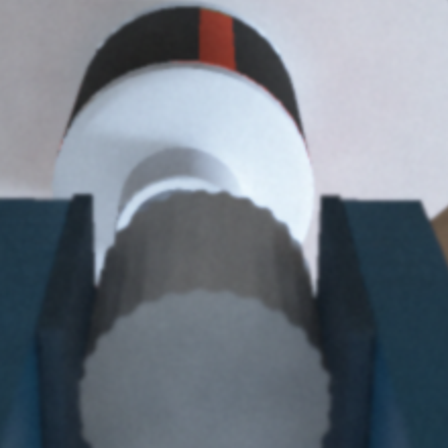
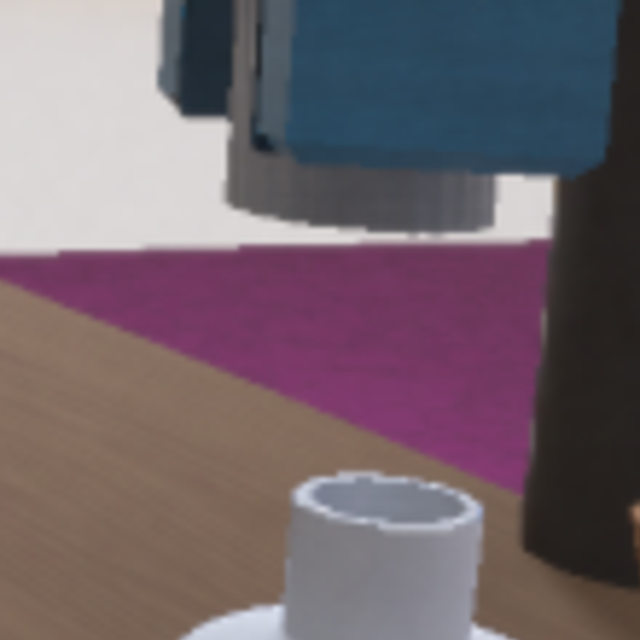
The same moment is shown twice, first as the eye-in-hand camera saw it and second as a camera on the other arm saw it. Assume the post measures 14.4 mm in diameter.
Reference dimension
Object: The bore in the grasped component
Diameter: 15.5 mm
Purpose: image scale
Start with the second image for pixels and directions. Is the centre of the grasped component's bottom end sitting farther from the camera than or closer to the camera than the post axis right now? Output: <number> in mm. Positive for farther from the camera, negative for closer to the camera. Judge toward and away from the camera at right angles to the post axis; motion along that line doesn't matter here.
1
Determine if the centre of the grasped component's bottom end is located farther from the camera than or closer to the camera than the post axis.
farther
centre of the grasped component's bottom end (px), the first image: (205, 290)
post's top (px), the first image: (180, 240)
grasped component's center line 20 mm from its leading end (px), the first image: (204, 391)
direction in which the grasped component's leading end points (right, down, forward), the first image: [0.03, -0.44, 0.90]
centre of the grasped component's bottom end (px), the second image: (359, 211)
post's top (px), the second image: (388, 500)
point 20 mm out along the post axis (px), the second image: (413, 233)
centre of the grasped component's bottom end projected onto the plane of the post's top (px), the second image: (335, 489)
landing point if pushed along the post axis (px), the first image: (205, 211)
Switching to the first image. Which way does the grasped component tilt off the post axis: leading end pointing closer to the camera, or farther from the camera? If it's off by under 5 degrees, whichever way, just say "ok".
ok
